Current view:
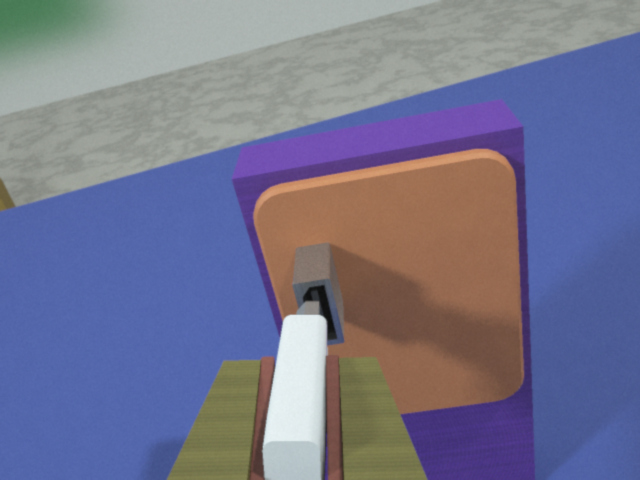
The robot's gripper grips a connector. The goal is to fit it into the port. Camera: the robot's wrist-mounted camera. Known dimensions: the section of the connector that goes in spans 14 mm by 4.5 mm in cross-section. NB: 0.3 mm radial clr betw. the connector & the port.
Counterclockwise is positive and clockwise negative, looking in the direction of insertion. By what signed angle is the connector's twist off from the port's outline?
-10°
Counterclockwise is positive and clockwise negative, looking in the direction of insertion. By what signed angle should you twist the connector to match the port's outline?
+10°
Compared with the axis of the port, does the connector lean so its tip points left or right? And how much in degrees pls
right, 2°
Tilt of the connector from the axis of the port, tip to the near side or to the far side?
far side
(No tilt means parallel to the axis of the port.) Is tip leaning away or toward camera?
away
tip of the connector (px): [308, 330]
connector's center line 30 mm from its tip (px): [298, 435]
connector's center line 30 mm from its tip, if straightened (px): [303, 450]
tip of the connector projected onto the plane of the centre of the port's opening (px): [309, 314]
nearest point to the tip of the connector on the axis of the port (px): [318, 331]
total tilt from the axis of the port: 7°
